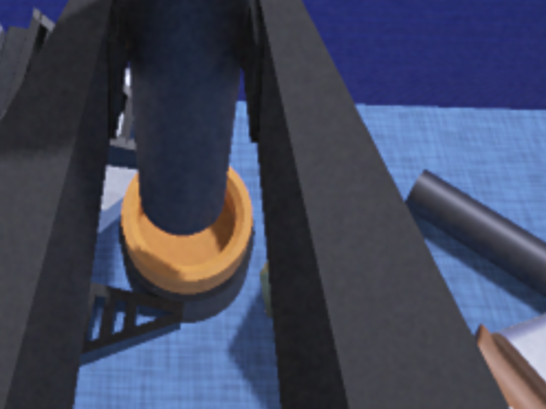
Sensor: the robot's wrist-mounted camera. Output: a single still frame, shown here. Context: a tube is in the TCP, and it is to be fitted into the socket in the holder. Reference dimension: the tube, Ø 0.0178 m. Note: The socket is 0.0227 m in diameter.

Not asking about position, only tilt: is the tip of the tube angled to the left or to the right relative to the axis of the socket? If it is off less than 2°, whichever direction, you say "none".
none

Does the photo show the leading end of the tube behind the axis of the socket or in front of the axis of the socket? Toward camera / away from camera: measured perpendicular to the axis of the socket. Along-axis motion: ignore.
In front

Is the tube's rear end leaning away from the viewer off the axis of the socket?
Yes

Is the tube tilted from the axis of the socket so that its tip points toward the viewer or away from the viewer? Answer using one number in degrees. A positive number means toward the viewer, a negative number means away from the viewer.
+3

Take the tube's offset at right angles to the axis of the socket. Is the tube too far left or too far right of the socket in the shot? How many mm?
Left, 1 mm

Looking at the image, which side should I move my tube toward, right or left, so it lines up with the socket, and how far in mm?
Right, 1 mm

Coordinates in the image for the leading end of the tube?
x=182, y=193

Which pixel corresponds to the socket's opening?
x=186, y=212

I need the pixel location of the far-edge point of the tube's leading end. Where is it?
x=182, y=152

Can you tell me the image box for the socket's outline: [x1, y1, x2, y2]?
[137, 164, 236, 263]

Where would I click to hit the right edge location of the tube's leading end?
x=225, y=194

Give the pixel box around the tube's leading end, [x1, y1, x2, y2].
[139, 153, 224, 236]

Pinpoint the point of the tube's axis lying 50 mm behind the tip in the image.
x=184, y=78

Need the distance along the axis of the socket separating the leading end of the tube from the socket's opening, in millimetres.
19 mm

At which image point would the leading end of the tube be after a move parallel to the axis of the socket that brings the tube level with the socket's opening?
x=182, y=221

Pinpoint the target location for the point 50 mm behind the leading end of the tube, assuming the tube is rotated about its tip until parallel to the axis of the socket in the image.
x=182, y=91
